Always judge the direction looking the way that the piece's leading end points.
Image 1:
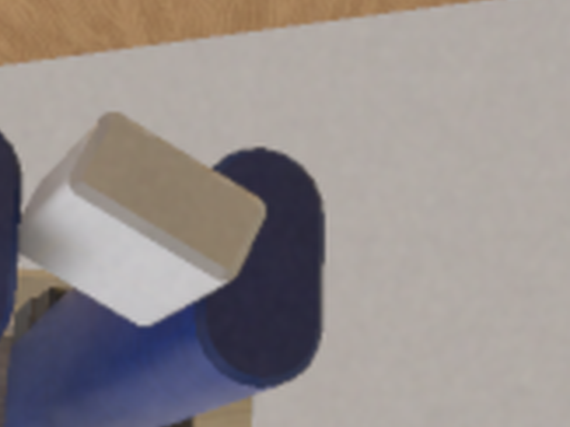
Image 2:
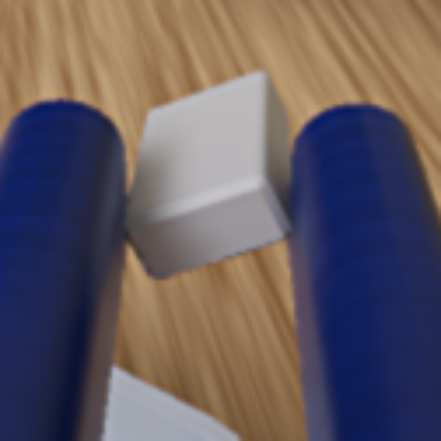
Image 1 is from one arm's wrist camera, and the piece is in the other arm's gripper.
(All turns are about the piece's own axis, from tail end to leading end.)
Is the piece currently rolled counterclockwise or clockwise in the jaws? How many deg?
Counterclockwise, 25.0°
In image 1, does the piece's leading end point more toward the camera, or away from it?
Toward
